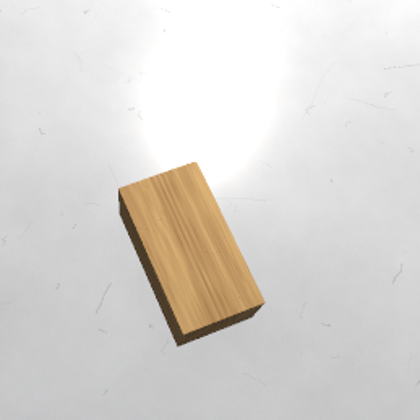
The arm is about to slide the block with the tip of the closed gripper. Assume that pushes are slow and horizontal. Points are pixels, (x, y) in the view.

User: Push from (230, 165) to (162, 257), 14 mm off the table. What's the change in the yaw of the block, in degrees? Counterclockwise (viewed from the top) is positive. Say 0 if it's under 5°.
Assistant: 46
